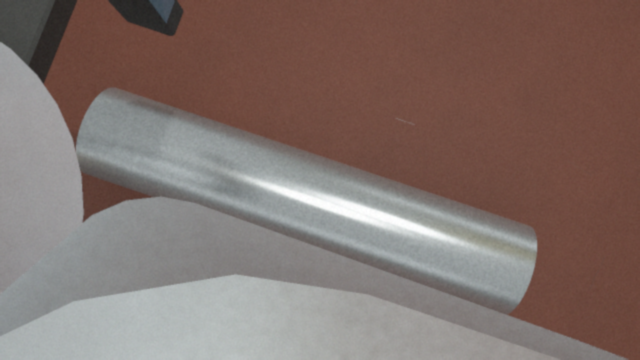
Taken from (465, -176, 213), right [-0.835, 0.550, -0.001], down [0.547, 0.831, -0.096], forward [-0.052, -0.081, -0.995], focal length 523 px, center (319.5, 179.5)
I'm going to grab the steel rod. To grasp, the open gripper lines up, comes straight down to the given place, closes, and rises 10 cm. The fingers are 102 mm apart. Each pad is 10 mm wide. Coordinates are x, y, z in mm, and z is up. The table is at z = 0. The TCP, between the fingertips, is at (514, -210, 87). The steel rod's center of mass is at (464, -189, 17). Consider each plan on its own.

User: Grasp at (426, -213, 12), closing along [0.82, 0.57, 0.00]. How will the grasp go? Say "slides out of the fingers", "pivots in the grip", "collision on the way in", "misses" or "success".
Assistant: collision on the way in

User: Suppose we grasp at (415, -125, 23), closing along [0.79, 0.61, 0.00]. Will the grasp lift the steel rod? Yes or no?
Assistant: No
